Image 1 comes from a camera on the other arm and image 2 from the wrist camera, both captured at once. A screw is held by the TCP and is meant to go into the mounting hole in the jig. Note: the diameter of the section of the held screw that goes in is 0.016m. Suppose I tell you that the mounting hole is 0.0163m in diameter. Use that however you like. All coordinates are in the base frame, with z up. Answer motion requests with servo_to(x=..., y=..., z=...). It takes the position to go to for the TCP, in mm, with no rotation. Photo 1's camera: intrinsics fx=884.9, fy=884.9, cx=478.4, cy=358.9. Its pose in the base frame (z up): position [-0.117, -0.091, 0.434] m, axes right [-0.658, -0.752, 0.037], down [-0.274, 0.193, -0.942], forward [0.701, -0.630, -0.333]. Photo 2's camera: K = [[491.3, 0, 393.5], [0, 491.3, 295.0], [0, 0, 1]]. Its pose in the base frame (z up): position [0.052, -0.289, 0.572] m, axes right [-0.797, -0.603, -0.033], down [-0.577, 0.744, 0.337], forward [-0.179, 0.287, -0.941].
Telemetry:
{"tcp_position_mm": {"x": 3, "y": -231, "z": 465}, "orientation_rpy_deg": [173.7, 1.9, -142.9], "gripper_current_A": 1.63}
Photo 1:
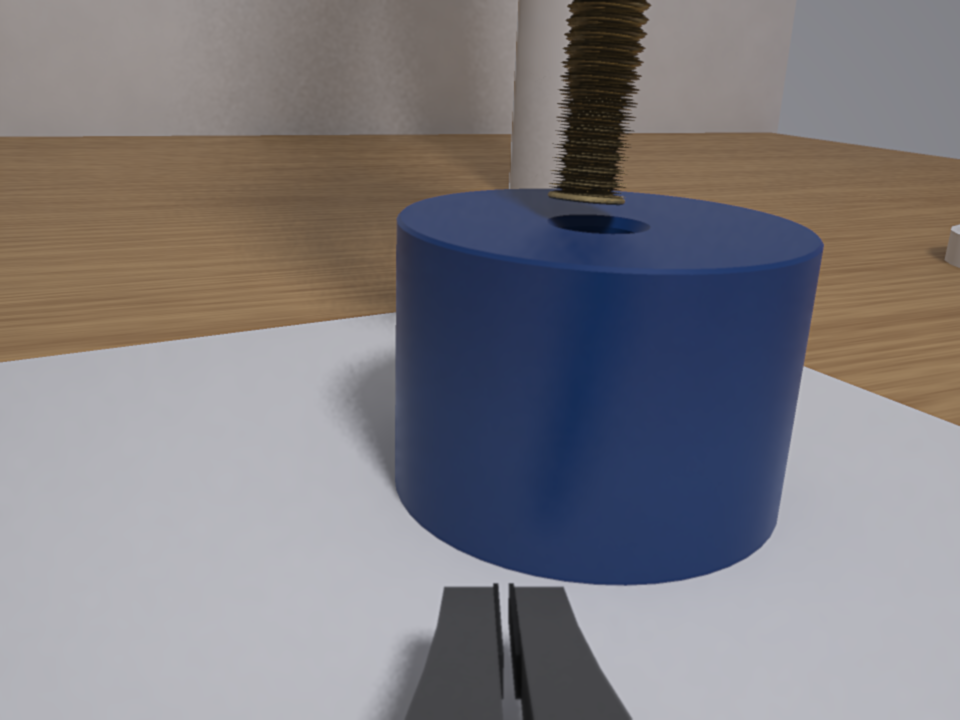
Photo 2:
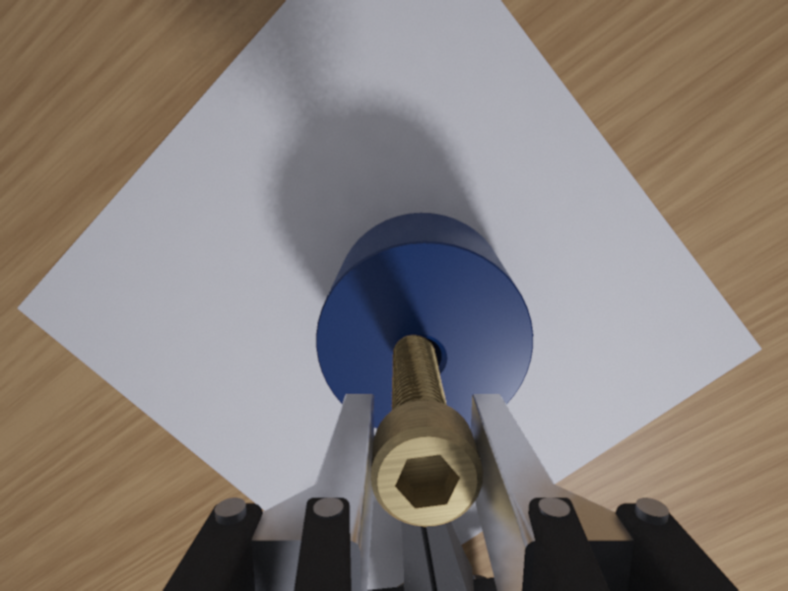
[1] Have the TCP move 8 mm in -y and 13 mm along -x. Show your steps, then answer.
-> Now at {"x": 3, "y": -231, "z": 465}
Move by {"x": -13, "y": -8, "z": 0}
x: 3 - 13 = -10
y: -231 - 8 = -239
z: 465 + 0 = 465
=> servo_to(x=-10, y=-239, z=465)

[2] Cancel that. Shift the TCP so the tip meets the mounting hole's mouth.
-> servo_to(x=-2, y=-230, z=461)
